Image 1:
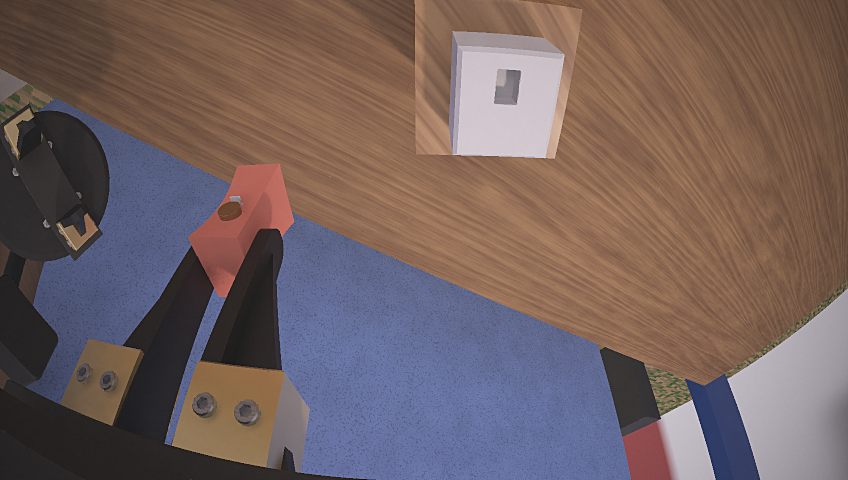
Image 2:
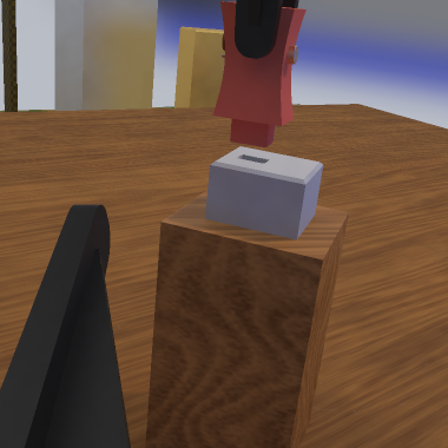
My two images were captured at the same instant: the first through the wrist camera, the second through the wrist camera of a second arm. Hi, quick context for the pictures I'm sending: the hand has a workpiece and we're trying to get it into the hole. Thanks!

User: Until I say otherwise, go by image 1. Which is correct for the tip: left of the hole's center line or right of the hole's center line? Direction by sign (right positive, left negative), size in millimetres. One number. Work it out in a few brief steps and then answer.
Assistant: Tip at (274, 180), hole at (507, 87)
Gap along the axis ≈ 24.8 mm
Pushed straight in, it lands at (295, 141)
Its miss has a component of 204.6 px left
Scale that way ≈ 3.0 px/mm
Offset = 204.6 / 3.0 = 68.2 mm
Answer: -68.2
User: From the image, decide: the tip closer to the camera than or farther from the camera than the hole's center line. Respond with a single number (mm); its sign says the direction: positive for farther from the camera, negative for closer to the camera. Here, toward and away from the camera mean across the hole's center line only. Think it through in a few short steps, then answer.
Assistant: Image 1: tip at (274, 180), hole at (507, 87)
Image 2: tip at (251, 142), hole at (253, 158)
Let g be the gap along the axis, d the offset away from image 1's camera, and s the offset to the right in image 1
s ≈ -68.2 mm
In image 1 it looks -12.1 mm out along the axis: 0.39 g + 0.66 d + 0.64 s = -12.1
In image 2 it looks 4.7 mm out along the axis: 0.97 g - 0.11 d + 0.23 s = 4.7
Solving: g = 24.8 mm, d = 33.2 mm
Answer: 33.2
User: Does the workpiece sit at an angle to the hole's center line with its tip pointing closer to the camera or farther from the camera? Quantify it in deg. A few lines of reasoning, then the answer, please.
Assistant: Tip at (274, 180)
30 mm back along its center line: (238, 246)
If it were straight, that would be at (240, 249)
The difference has a component of 2.2 px closer to the camera
At about 2.87 px/mm, that's 2.2 / 2.87 = 0.8 mm
Its back end leans asin(0.8 / 30) = 2° that way, so its tip points farther from the camera
Answer: farther, 2 deg
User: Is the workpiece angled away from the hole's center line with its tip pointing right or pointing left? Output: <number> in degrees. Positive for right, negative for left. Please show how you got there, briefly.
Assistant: Tip at (274, 180)
30 mm back along its center line: (238, 246)
If it were straight, that would be at (240, 249)
The difference has a component of 1.5 px left
At about 3.6 px/mm, that's 1.5 / 3.6 = 0.4 mm
Its back end leans asin(0.4 / 30) = 1° that way, so its tip points right
Answer: 1
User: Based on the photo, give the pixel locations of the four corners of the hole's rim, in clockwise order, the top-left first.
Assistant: (497, 69), (521, 70), (516, 105), (494, 103)
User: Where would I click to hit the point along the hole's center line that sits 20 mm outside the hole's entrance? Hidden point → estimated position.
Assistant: (520, 111)
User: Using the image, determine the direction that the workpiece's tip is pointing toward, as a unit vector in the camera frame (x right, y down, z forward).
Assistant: [0.01, -0.67, 0.75]
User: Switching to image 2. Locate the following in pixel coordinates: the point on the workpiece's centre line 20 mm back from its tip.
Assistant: (257, 73)
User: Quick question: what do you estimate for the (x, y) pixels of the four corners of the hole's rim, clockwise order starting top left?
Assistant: (236, 157), (242, 154), (269, 159), (264, 163)
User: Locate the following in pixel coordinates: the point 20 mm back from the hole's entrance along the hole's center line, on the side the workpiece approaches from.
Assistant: (258, 112)
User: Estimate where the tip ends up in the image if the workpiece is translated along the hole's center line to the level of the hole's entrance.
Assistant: (242, 220)
